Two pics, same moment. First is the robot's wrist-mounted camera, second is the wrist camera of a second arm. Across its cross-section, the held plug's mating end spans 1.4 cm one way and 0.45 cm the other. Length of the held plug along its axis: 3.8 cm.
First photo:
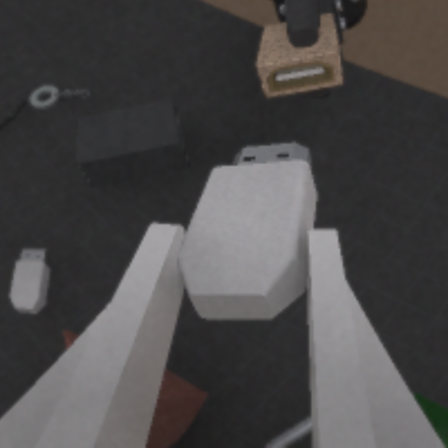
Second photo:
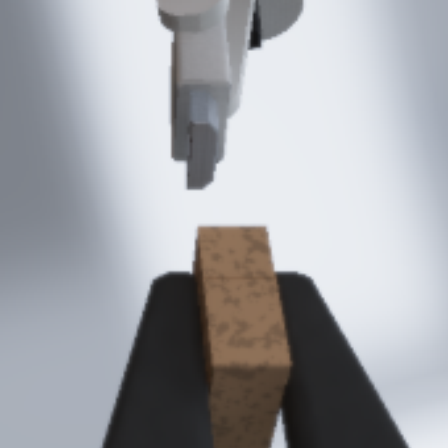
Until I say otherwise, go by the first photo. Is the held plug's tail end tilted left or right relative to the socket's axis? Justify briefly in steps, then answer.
Tip at (272, 154)
30 mm back along its center line: (242, 268)
If it were straight, that would be at (257, 274)
The difference has a component of 15.6 px left
At about 7.24 px/mm, that's 15.6 / 7.24 = 2.2 mm
Its tail end leans asin(2.2 / 30) = 4° that way, so its tip points right
So: left
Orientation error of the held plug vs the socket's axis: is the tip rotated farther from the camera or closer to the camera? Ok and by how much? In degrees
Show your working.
Tip at (272, 154)
30 mm back along its center line: (242, 268)
If it were straight, that would be at (257, 274)
The difference has a component of 3.7 px closer to the camera
At about 4.22 px/mm, that's 3.7 / 4.22 = 0.9 mm
Its tail end leans asin(0.9 / 30) = 2° that way, so its tip points farther from the camera
So: 2 degrees farther
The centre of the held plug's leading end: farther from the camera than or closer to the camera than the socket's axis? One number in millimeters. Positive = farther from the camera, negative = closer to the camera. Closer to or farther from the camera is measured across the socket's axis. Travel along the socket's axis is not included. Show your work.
The first photo: tip at (272, 154), socket at (299, 75)
The second photo: tip at (202, 157), socket at (224, 270)
Let g be the gap along the axis, d the offset away from the first photo's camera, and s the offset to the right in the first photo
s ≈ -4.3 mm
In the first photo it looks 15.3 mm out along the axis: 0.48 g + 0.88 d + 0.03 s = 15.3
In the second photo it looks 18.6 mm out along the axis: 0.74 g - 0.07 d + 0.67 s = 18.6
Solving: g = 29.2 mm, d = 1.6 mm
So: 1.6
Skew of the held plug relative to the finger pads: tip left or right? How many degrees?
6 degrees right
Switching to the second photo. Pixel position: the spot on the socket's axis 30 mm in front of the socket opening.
(206, 132)
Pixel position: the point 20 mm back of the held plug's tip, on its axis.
(198, 87)
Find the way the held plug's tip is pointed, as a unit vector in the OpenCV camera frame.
[-0.05, 0.70, -0.71]
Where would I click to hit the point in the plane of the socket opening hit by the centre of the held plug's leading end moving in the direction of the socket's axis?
(219, 292)
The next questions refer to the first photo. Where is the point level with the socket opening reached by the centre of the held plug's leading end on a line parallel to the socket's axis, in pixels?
(280, 80)
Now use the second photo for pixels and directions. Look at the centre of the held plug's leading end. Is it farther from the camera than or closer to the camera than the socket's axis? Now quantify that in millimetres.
4.5 mm farther
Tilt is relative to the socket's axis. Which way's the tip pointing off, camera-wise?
Toward the camera.
